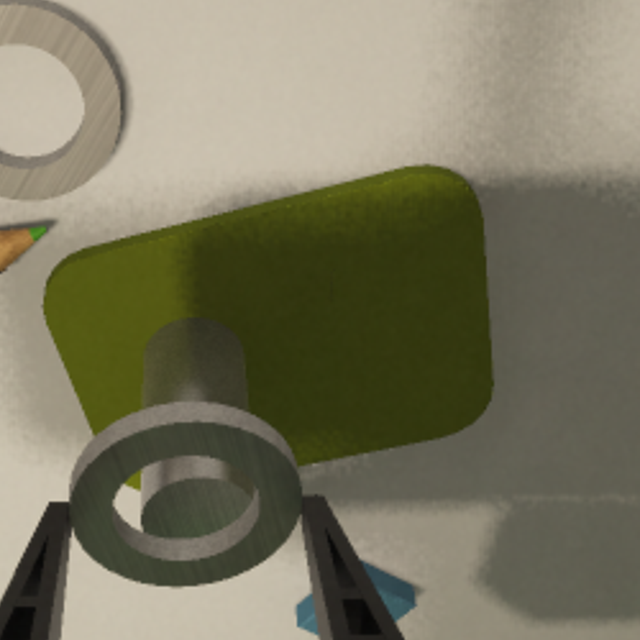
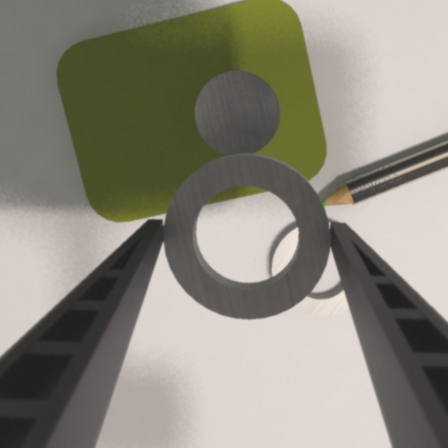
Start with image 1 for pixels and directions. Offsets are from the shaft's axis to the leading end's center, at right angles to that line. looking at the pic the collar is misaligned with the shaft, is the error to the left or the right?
to the left

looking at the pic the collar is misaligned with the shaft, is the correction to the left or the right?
to the right

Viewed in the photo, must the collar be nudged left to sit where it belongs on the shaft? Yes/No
No

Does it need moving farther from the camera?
Yes.

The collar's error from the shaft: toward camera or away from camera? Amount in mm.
Toward camera, 24.9 mm.

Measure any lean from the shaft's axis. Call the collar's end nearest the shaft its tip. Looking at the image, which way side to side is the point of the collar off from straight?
Left
